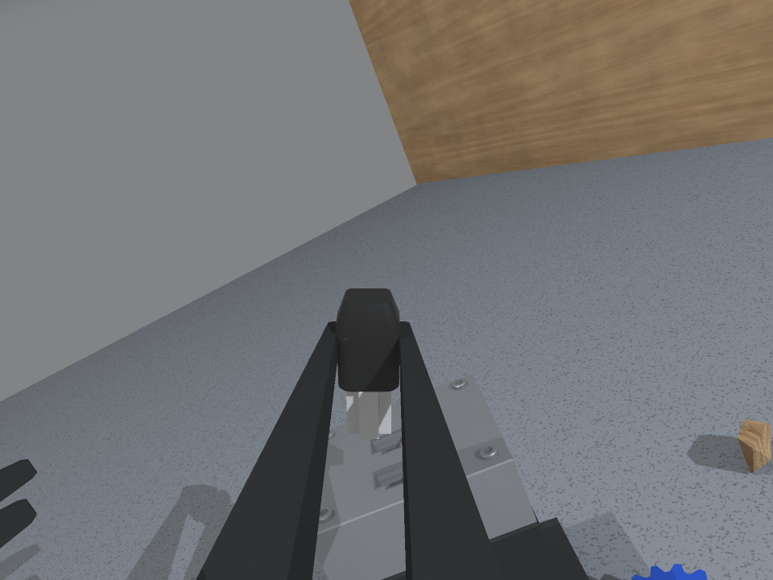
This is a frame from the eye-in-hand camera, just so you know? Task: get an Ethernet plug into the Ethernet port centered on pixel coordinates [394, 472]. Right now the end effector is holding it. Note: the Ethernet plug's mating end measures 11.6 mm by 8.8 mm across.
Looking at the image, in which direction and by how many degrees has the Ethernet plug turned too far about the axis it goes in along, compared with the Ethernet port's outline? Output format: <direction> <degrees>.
clockwise 5.6
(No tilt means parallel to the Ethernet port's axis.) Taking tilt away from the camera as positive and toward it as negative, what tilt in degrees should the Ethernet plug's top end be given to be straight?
+11.4°
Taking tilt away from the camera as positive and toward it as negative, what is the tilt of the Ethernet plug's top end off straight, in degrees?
-11.4°
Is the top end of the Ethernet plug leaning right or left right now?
Right
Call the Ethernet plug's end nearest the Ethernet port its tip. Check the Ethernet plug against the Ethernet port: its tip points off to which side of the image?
Left
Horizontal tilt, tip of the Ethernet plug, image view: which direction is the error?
Left
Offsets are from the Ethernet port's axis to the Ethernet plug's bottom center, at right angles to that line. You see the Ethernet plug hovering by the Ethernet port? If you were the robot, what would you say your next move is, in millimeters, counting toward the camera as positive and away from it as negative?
-7 mm
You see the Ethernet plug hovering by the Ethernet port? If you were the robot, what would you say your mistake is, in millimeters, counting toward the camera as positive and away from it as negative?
+7 mm
